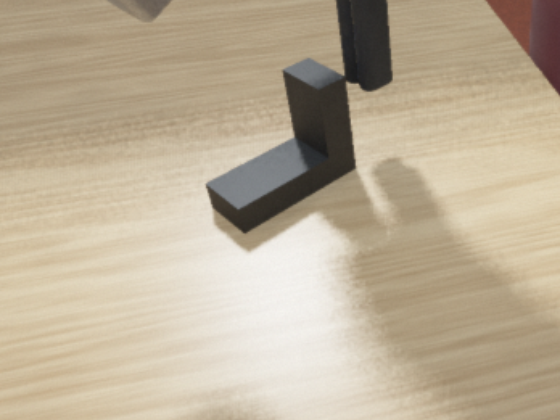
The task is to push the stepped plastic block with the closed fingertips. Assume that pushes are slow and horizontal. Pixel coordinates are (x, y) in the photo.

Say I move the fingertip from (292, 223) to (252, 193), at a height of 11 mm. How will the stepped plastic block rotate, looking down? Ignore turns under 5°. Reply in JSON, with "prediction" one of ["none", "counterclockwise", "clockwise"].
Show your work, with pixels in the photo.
In the photo, it goes mostly left.
The center of mass is at (297, 149). Projected to the push's height, it's at (299, 162).
The push's line passes below the center of mass.
Pushing left, below the center of mass, turns it clockwise.
Answer: {"prediction": "clockwise"}
